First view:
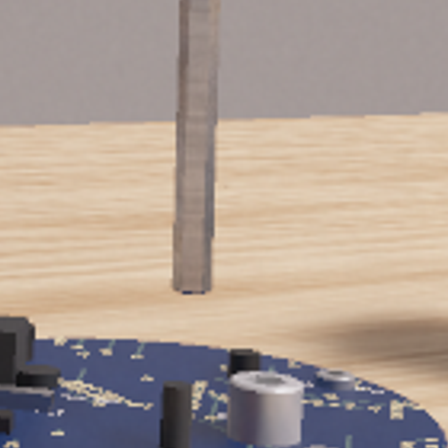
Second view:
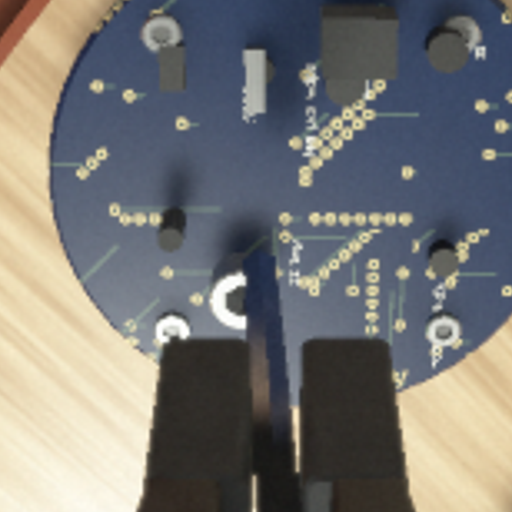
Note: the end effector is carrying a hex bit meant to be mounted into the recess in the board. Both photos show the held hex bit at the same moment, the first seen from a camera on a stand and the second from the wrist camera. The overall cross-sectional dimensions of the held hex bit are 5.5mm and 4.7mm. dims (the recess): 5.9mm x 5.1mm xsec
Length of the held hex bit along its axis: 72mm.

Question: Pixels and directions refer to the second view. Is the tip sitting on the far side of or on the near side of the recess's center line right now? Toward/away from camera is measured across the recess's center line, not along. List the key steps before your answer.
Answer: The second view: tip at [259, 266], recess at [241, 301]
The first view: tip at [191, 291], recess at [266, 380]
Let g be the gap along the axis, d the offset away from the second view's camera, and s the offset to the right in the second view
s ≈ 2.6 mm
In the second view it looks -5.2 mm out along the axis: 0.45 g + 0.89 d - 0.01 s = -5.2
In the first view it looks 10.9 mm out along the axis: 0.97 g - 0.02 d + 0.23 s = 10.9
Solving: g = 10.4 mm, d = -11.1 mm
Final answer: near side
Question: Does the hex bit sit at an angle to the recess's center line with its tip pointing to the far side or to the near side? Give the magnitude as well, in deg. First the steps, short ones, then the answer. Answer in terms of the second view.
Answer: If it were straight, the hex bit would be seen about 25° from end-on
It's seen about 23° from end-on
Its rear end leans 25 - 23 = 2° to the near side, so its tip points to the far side
Final answer: far side, 2°
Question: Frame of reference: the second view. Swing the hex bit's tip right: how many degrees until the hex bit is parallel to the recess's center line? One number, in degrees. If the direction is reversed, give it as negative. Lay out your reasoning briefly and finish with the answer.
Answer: Tip at [259, 266]
50 mm back along its center line: [273, 443]
If it were straight, that would be at [255, 457]
The difference has a component of 18.0 px right
At about 8.97 px/mm, that's 18.0 / 8.97 = 2.0 mm
Its rear end leans asin(2.0 / 50) = 2° that way, so its tip points left
Final answer: 2
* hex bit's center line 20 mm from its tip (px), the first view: [196, 144]
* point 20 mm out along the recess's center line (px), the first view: [275, 231]
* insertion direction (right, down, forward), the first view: [-0.06, 1.00, 0.03]
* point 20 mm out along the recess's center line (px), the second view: [237, 364]
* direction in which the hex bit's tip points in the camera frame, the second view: [-0.04, -0.47, 0.88]
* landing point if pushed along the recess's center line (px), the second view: [260, 237]
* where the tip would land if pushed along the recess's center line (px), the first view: [187, 367]
